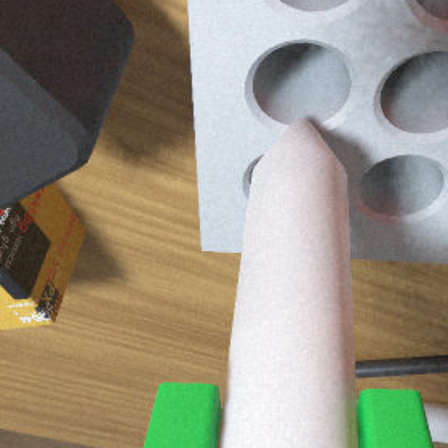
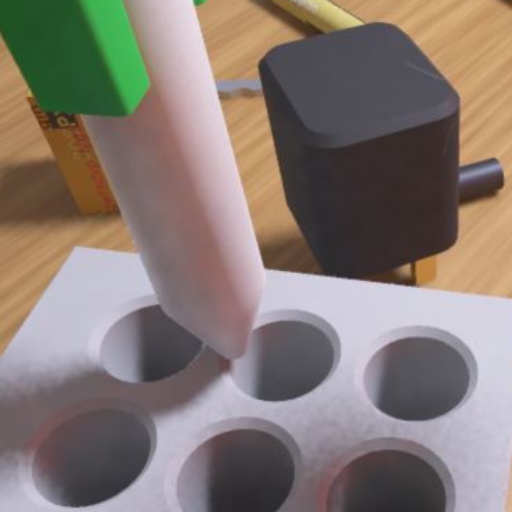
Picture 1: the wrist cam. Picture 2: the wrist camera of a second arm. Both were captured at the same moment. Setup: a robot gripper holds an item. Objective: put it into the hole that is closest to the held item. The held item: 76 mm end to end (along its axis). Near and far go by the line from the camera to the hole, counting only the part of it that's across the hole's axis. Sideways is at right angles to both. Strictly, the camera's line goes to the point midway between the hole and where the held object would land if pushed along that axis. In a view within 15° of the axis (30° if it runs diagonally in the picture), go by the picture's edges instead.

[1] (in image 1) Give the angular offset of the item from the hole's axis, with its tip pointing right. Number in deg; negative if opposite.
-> 2.4
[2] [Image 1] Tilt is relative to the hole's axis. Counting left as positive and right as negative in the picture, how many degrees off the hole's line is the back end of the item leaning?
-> 2.4°
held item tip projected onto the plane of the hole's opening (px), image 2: (234, 351)
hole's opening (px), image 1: (301, 91)
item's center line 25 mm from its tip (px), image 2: (202, 256)
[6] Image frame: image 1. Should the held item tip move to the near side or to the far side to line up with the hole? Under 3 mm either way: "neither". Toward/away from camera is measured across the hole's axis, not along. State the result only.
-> near side
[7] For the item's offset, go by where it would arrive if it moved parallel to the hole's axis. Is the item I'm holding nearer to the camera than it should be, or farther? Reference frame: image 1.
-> It's farther than it should be.
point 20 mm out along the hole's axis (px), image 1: (303, 153)
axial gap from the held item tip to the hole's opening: 0.3 mm
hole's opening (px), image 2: (280, 354)
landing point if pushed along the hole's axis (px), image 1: (301, 126)
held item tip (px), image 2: (234, 350)
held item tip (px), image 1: (301, 127)
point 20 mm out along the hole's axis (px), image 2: (261, 284)
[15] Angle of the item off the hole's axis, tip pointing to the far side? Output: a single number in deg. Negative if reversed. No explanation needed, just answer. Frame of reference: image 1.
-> -1.1
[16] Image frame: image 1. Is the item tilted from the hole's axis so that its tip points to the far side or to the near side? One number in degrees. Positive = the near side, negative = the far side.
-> 1.1
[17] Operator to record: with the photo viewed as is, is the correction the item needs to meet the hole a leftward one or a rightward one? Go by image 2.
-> Rightward
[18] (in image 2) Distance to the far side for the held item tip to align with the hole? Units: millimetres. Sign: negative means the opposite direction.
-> -4.0
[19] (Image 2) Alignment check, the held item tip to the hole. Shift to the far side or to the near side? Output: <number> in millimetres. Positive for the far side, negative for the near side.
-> -4.0
